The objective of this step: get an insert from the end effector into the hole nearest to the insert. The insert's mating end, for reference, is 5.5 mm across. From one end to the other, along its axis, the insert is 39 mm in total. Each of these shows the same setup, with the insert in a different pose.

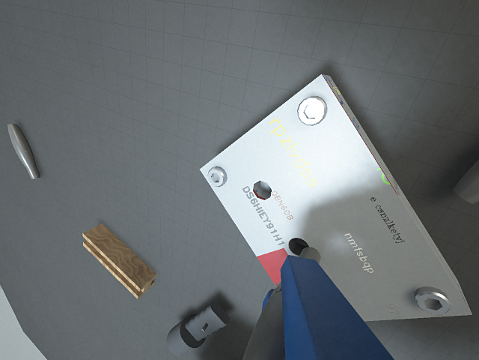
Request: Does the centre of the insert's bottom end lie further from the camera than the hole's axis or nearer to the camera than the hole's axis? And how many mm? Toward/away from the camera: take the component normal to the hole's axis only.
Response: 0.1 mm further
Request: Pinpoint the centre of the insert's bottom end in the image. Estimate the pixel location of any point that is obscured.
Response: [311, 254]
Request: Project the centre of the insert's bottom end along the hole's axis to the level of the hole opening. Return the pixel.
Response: [311, 253]
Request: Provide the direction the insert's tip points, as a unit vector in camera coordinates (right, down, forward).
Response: [0.51, -0.30, 0.81]
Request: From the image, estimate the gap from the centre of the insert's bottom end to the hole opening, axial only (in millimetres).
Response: 0.3

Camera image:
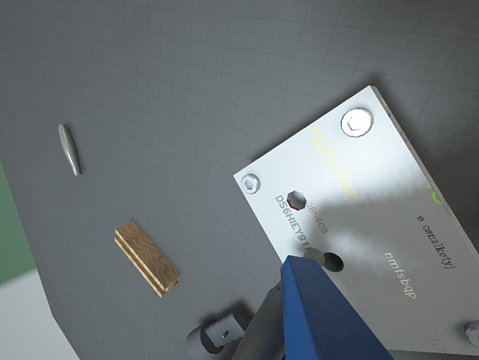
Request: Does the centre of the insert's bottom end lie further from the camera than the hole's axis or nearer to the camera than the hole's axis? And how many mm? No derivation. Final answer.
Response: 0.6 mm nearer
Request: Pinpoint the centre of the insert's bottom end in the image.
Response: [315, 255]
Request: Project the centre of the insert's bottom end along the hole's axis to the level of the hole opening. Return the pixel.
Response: [317, 252]
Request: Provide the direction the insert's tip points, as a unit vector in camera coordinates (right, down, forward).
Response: [0.58, -0.28, 0.76]
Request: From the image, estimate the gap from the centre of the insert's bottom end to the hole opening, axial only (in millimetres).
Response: 1.9
